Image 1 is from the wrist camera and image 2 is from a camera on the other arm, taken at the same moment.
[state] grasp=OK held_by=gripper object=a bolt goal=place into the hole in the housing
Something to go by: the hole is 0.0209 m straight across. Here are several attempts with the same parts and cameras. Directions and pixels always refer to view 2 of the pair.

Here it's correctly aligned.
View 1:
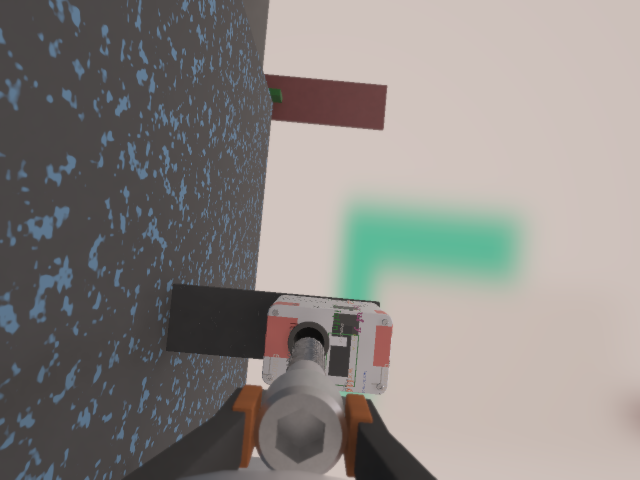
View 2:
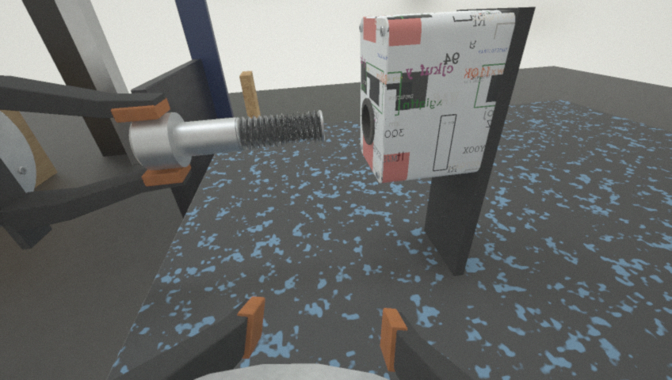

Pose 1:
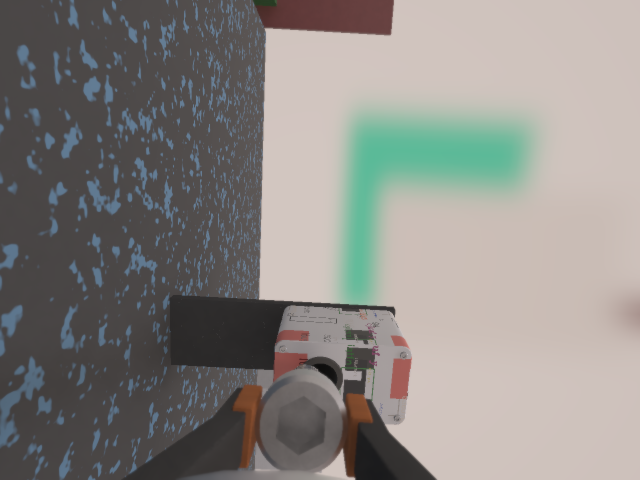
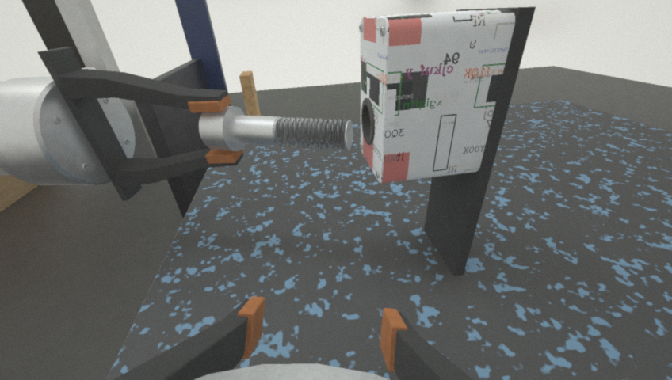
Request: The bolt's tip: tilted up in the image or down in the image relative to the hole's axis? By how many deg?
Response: 8° down
